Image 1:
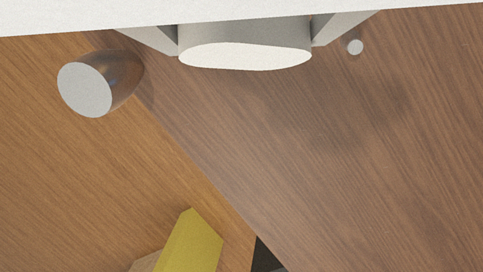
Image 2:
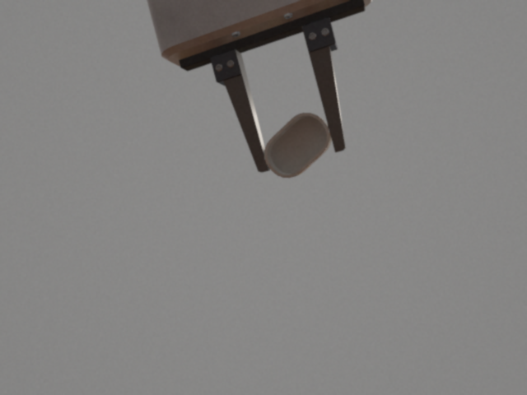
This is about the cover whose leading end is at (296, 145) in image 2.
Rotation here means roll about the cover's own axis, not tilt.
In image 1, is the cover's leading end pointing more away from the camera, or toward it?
away

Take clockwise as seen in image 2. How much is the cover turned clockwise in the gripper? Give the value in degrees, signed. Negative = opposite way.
-27
